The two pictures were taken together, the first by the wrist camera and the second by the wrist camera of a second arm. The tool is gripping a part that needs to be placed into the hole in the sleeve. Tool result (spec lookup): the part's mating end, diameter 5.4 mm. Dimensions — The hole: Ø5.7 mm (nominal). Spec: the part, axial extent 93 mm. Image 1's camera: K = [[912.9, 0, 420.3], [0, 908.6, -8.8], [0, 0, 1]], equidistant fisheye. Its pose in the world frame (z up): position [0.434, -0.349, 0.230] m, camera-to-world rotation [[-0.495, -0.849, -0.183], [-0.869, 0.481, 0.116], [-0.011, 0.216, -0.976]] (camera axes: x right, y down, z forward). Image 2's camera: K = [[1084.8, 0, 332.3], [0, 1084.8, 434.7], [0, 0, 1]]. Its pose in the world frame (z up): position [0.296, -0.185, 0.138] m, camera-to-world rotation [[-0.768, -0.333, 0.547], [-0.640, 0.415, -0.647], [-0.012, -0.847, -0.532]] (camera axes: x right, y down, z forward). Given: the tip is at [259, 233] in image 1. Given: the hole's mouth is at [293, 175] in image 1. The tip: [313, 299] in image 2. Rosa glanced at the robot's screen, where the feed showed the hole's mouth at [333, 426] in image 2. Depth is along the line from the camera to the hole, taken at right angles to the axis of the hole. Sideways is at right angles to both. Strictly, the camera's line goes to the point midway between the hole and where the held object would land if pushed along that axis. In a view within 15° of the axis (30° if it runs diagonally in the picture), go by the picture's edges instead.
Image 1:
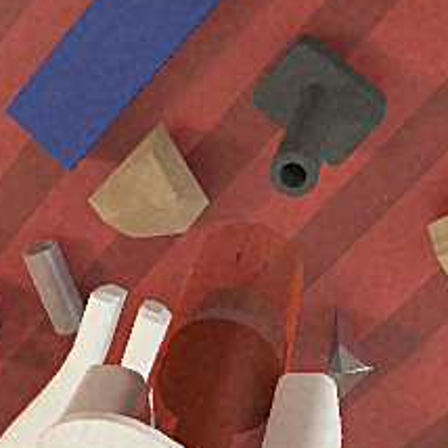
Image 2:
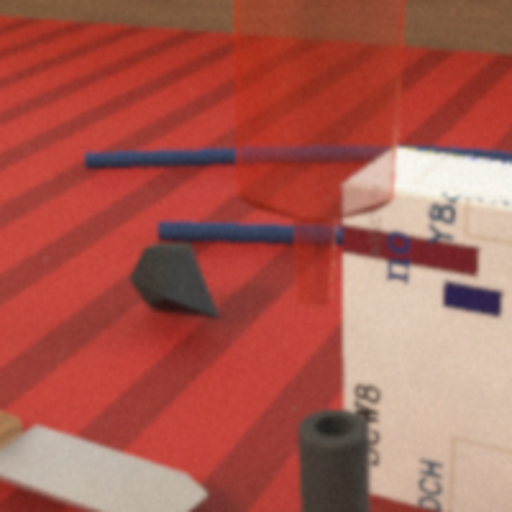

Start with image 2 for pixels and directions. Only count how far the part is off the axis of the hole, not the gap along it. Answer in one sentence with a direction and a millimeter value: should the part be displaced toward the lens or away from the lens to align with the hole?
It should be displaced 3.6 mm away from the lens.
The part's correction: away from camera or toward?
Away from the camera.
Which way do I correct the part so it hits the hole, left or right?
right
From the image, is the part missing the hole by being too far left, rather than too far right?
Yes
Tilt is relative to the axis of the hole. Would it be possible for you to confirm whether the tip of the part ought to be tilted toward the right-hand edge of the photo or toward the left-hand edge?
It ought to be tilted toward the right-hand edge.
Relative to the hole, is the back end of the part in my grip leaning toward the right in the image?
Yes
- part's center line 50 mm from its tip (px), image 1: [215, 392]
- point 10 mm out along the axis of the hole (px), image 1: [286, 195]
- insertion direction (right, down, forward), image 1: [0.01, -0.22, 0.98]
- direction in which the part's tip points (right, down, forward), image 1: [-0.03, -0.21, 0.98]
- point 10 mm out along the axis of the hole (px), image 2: [333, 364]
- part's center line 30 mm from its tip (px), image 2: [318, 58]
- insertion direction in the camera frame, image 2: [0.01, 0.85, 0.53]
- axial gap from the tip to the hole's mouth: 21.4 mm
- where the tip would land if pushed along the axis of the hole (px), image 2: [317, 440]
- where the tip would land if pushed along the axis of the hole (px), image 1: [277, 186]
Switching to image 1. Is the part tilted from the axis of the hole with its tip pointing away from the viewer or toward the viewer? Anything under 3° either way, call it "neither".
neither
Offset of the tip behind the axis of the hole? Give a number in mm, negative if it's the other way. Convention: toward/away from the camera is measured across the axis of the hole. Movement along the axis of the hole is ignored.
+3.7
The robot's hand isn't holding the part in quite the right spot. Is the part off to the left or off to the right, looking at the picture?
It's off to the left.
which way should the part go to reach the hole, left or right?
right
